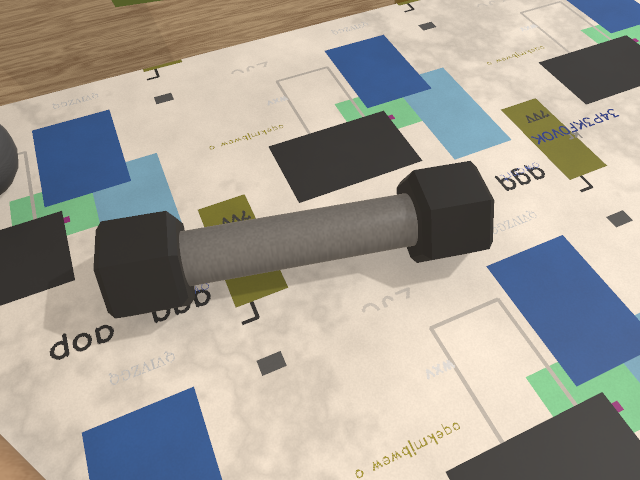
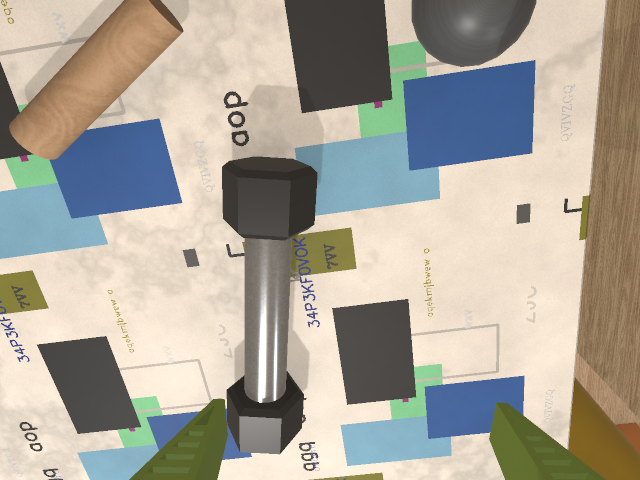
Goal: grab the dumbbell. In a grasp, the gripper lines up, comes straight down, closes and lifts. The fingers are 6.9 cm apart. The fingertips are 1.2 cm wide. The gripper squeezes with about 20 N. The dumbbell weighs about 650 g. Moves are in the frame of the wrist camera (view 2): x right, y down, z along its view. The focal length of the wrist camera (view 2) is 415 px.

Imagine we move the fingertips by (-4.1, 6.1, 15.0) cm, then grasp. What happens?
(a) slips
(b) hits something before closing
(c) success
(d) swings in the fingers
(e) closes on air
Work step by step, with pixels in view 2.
Open fingertips: (214, 411) and (325, 413)
Their height above the table: 1.4 cm
Way in: clear.
The fingers overlap it by 2.6 cm from their tips.
Width at the pads: 4.5 cm
Once gripped, the pads press on it head-on.
Weight: about 650 g
Center of mass: (266, 314), 7.4 cm horizontally from the middle of where it's gripped
That's more twist than the pads can resist.
Answer: d
